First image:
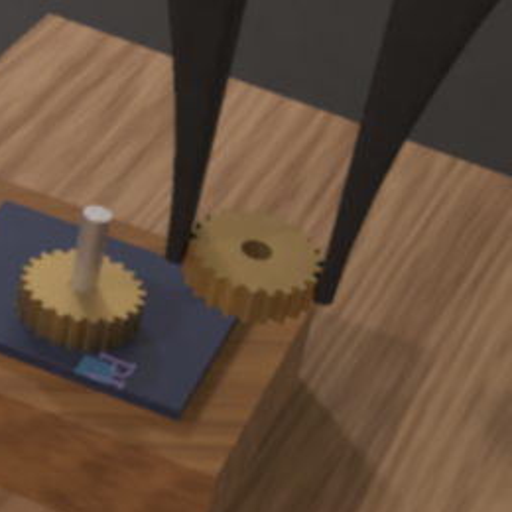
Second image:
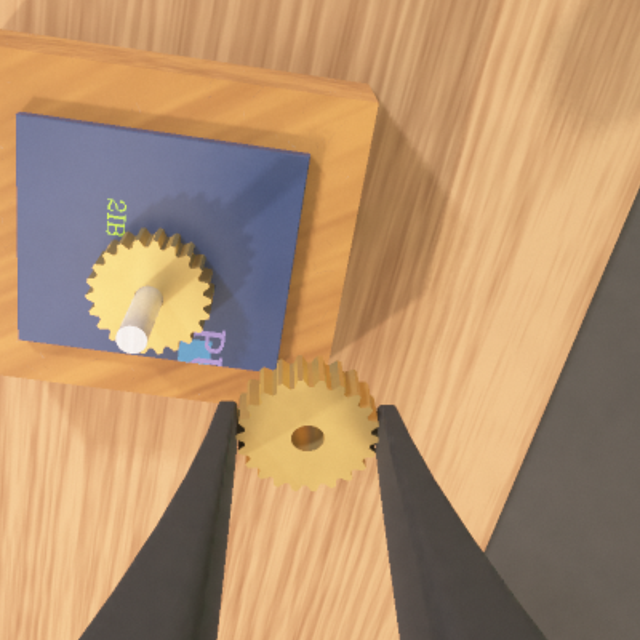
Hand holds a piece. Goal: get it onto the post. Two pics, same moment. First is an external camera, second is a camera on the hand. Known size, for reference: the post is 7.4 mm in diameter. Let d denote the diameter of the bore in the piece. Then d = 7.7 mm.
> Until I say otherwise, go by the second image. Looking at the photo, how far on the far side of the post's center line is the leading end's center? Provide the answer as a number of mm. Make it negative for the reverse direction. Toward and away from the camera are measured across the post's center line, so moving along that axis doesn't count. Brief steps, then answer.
The second image: leading end at (306, 411), post at (131, 339)
The first image: leading end at (248, 279), post at (97, 213)
Let g be the gap along the axis, d the offset away from the second image's camera, and s the offset to the right in the second image
s ≈ 43.8 mm
In the second image it looks 0.5 mm out along the axis: 0.51 g + 0.84 d - 0.21 s = 0.5
In the first image it looks -8.4 mm out along the axis: 0.84 g - 0.51 d - 0.16 s = -8.4
Solving: g = 3.9 mm, d = 9.2 mm
So: 9.2
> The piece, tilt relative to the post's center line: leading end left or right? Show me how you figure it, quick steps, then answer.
Leading end at (306, 411)
10 mm back along its center line: (307, 439)
If it were straight, that would be at (306, 436)
The difference has a component of 1.9 px right
At about 4.36 px/mm, that's 1.9 / 4.36 = 0.4 mm
Its tail end leans asin(0.4 / 10) = 2° that way, so its leading end points left
So: left
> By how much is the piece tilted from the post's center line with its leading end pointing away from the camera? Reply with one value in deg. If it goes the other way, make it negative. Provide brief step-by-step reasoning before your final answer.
If it were straight, the piece would be seen about 33° from end-on
It's seen about 39° from end-on
Its tail end leans 39 - 33 = 6° away from the camera, so its leading end points towards the camera
So: -6
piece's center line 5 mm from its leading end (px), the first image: (252, 264)
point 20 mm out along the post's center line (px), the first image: (110, 148)
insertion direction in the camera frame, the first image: [-0.09, 0.87, 0.49]
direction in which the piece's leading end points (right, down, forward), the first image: [-0.08, 0.82, 0.57]
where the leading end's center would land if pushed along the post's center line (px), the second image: (306, 403)
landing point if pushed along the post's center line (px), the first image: (245, 292)
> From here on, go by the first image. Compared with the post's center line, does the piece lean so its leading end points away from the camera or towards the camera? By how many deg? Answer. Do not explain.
5 deg away
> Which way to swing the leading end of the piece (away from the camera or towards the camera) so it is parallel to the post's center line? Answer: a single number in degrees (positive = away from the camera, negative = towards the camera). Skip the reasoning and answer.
-5
